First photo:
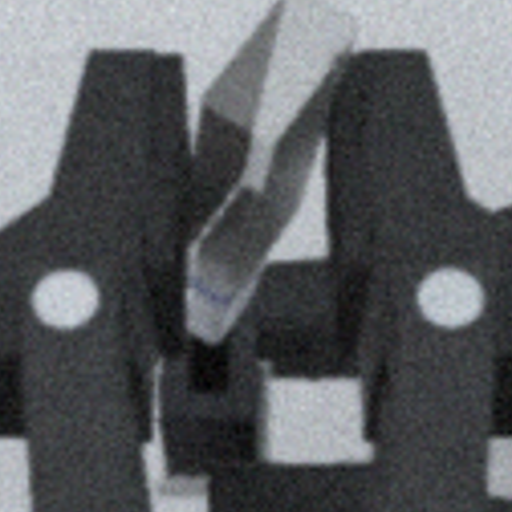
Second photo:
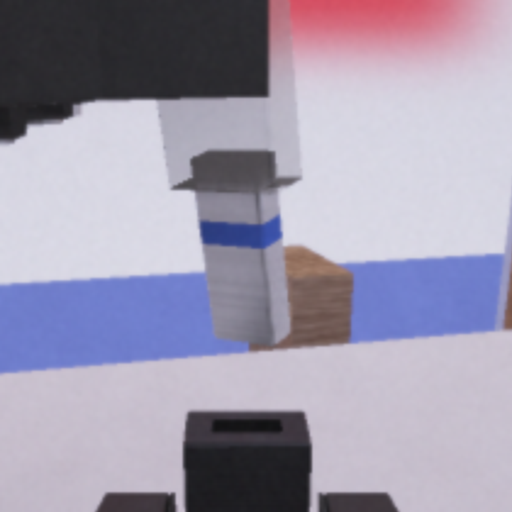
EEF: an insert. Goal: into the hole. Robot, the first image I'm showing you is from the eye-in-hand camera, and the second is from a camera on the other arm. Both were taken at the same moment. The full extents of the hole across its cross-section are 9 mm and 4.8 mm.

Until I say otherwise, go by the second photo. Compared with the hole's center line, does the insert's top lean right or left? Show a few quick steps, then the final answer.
Bottom at [252, 335]
20 mm back along its center line: [233, 164]
If it were straight, that would be at [253, 159]
The difference has a component of 19.8 px left
At about 9.1 px/mm, that's 19.8 / 9.1 = 2.2 mm
Its top leans asin(2.2 / 20) = 6° that way, so its bottom points right
Final answer: left
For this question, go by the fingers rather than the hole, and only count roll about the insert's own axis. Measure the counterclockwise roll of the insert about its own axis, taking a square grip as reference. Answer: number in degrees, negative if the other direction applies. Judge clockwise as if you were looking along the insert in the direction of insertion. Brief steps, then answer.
Across its bottom, its midline runs from [223, 331] to [282, 339]
Square in the fingers, that would run from [218, 338] to [286, 331]
So it's rolled about 32° clockwise
Final answer: -32
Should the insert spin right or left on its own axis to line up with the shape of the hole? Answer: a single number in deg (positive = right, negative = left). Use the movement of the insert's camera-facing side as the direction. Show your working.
Across its bottom, its midline runs from [223, 331] to [282, 339]
Matched to the hole, that would run from [218, 338] to [286, 331]
So it's rolled about 32° left
Final answer: 32
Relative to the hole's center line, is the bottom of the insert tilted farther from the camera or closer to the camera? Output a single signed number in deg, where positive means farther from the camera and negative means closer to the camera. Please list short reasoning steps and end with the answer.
If it were straight, the insert would be seen about 74° from end-on
It's seen about 67° from end-on
Its top leans 74 - 67 = 7° closer to the camera, so its bottom points farther from the camera
Final answer: 7
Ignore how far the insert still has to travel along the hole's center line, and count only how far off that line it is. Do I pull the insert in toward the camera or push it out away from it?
Push it out away from the camera, 1.5 mm.
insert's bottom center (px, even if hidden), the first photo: [219, 307]
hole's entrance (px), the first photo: [209, 360]
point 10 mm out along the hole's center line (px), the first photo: [206, 321]
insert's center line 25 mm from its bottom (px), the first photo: [244, 209]
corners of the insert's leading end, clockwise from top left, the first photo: [223, 269], [255, 289], [215, 345], [182, 324]
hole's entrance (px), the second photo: [246, 425]
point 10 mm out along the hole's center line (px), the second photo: [246, 350]
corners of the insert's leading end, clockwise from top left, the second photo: [214, 338], [232, 324], [291, 331], [273, 346]
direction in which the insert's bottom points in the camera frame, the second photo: [0.11, 0.84, 0.54]
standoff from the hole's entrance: 12.4 mm
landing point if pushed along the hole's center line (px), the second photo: [252, 430]
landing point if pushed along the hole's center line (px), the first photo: [221, 355]
